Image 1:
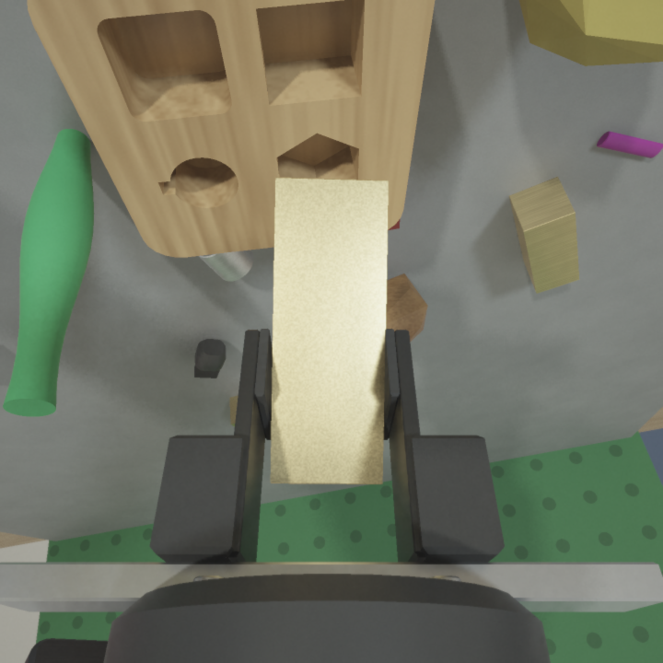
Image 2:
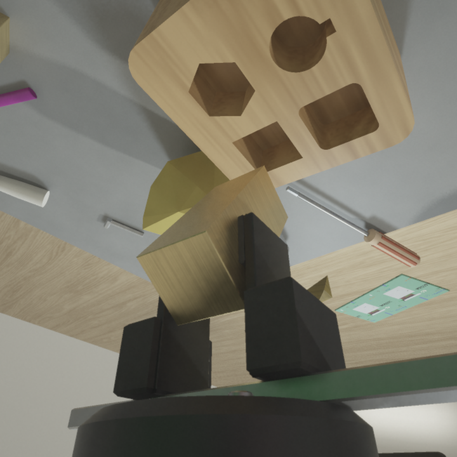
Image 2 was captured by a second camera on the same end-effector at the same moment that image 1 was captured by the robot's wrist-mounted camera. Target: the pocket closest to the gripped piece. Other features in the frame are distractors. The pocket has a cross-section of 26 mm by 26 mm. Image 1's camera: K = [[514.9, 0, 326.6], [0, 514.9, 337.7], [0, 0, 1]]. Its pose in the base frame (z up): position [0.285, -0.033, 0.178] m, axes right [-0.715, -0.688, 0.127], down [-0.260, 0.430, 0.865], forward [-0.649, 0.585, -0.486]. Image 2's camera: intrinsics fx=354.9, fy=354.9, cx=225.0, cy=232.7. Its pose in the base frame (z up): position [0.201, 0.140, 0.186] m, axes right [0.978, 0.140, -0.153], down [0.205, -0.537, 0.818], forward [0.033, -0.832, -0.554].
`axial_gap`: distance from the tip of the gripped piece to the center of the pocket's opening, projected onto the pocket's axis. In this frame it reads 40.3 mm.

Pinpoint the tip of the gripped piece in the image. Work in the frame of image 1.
(329,193)
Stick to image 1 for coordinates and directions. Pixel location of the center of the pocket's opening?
(313,56)
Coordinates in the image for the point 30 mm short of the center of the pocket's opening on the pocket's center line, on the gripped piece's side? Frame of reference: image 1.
(327,134)
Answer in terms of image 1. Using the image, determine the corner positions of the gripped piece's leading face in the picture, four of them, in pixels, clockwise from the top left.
(275,176), (388,179), (374,207), (281,205)
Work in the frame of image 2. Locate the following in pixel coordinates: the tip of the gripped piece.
(251,201)
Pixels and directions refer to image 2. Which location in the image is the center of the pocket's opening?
(267,150)
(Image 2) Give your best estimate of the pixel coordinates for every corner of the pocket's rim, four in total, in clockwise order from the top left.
(231,142), (276,121), (303,157), (259,174)
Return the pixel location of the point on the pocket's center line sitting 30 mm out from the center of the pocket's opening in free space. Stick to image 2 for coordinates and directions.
(261,195)
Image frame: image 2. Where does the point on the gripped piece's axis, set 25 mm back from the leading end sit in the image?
(233,224)
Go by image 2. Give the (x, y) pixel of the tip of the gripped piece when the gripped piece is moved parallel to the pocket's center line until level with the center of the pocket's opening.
(260,138)
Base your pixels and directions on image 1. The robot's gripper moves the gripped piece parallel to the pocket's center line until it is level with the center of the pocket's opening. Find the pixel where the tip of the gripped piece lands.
(310,86)
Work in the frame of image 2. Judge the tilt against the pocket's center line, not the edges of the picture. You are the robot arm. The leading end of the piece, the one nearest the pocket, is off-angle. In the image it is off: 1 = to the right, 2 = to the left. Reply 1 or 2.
1
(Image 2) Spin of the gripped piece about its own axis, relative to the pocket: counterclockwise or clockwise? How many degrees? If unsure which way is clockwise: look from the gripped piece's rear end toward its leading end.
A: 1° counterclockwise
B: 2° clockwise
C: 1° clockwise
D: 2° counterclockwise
B
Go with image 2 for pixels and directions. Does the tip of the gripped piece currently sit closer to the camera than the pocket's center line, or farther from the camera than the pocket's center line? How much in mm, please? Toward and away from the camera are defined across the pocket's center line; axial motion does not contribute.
7 mm closer
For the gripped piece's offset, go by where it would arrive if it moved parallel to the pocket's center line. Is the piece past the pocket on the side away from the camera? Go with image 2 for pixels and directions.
No
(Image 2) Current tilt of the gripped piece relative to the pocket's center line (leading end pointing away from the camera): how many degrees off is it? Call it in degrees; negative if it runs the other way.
29
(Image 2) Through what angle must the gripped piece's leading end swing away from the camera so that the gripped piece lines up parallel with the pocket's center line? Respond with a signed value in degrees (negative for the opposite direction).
-29
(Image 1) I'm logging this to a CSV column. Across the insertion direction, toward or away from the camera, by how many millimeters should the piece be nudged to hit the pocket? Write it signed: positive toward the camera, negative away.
8
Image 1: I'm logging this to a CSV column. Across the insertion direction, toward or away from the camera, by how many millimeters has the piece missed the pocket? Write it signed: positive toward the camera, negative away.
-8
